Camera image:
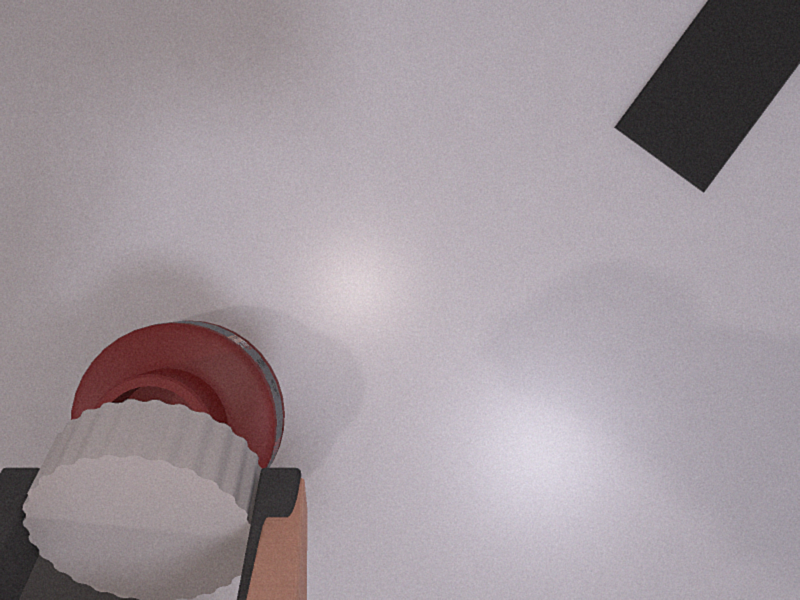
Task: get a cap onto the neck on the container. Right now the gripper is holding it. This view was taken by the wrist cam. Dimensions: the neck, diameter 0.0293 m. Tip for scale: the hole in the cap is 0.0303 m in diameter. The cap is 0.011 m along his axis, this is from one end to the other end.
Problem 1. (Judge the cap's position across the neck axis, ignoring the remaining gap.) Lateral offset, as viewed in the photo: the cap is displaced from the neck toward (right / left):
Right
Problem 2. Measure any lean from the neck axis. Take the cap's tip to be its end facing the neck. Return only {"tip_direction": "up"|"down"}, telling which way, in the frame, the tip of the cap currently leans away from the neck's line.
{"tip_direction": "up"}
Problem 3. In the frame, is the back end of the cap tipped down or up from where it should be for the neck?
down
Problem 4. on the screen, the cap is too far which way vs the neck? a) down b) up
b
